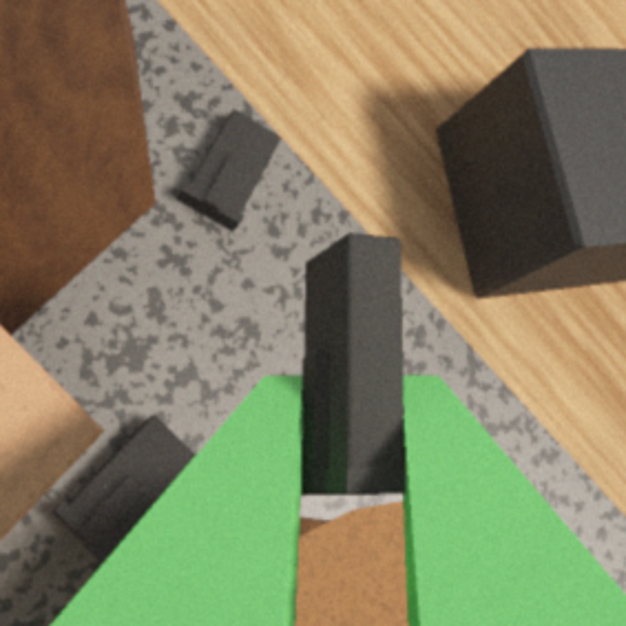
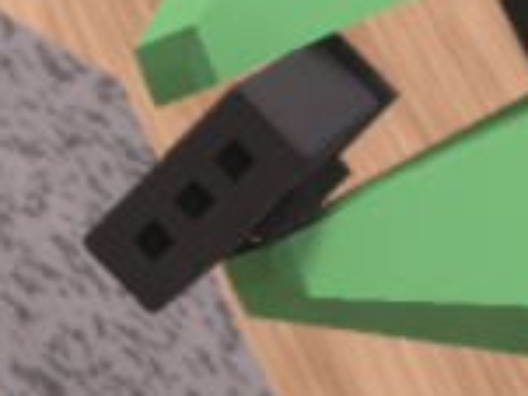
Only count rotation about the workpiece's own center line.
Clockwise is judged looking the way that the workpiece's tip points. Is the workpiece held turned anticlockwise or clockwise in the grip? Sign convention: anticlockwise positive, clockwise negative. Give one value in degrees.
-22

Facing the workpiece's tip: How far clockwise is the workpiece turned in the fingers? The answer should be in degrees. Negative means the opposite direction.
-22

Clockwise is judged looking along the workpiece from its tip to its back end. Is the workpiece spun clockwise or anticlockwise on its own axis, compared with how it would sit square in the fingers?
anticlockwise
